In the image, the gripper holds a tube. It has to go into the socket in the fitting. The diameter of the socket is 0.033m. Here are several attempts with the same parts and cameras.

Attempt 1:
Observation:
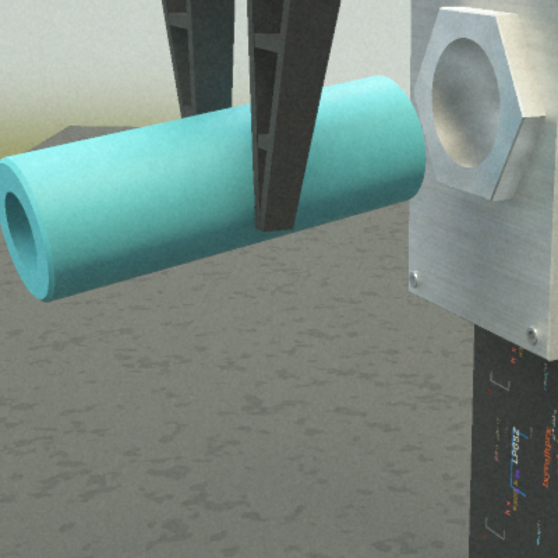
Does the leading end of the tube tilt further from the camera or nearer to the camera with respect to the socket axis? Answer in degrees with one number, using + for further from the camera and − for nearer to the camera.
3

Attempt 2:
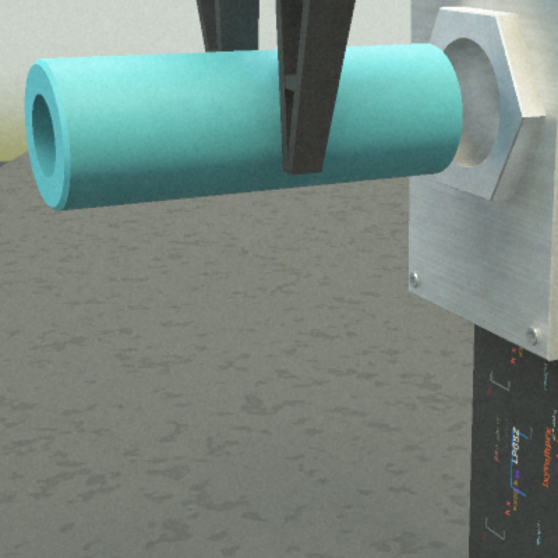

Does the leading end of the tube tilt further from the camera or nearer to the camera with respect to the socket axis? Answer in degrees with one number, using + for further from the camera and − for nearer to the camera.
0

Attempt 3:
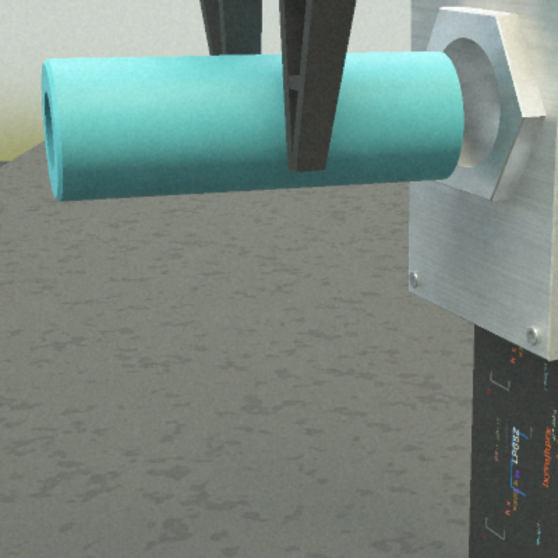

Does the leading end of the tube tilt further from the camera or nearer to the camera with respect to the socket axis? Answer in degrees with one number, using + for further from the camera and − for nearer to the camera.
-10

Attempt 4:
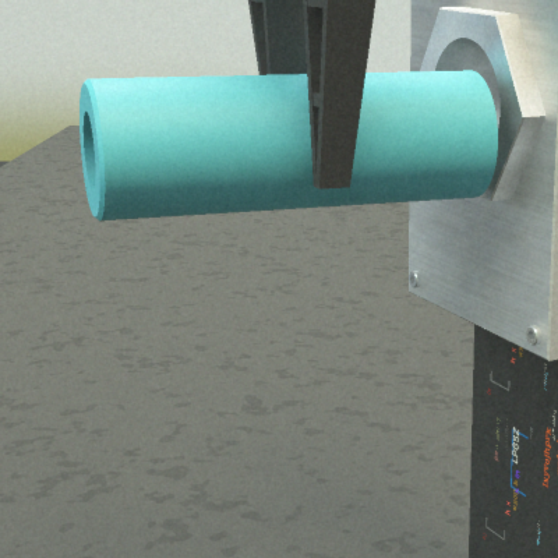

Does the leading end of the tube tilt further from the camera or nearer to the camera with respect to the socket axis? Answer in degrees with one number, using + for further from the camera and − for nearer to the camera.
-9

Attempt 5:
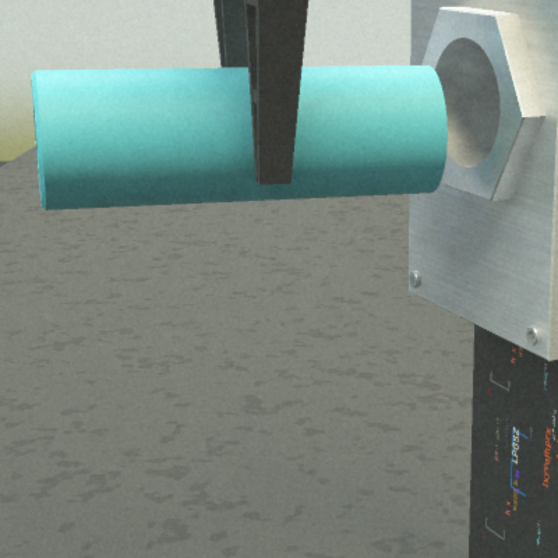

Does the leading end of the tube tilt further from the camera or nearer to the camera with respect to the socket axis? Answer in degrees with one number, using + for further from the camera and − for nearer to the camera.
-13

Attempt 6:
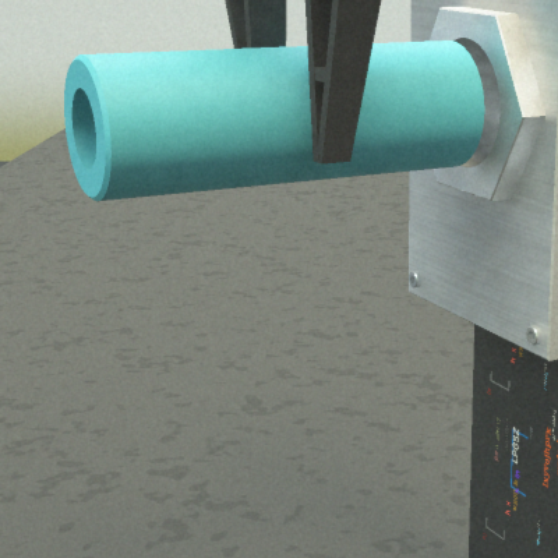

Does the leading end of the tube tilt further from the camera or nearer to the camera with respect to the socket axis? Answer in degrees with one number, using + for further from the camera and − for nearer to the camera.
0

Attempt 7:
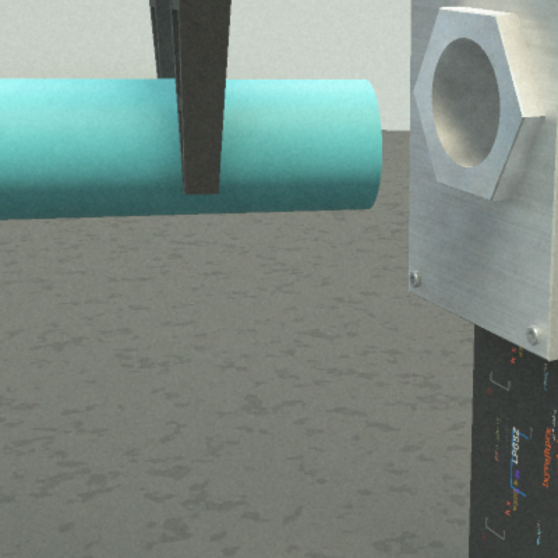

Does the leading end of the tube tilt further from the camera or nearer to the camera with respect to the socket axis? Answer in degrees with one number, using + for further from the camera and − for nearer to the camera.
-13

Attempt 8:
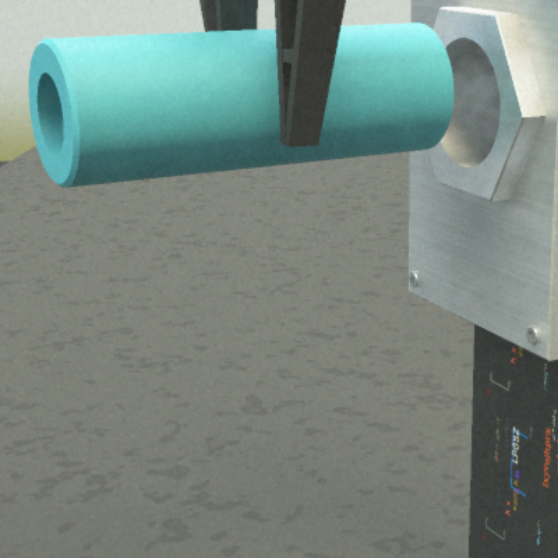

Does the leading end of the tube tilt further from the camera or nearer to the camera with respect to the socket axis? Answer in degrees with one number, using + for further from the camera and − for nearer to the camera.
2
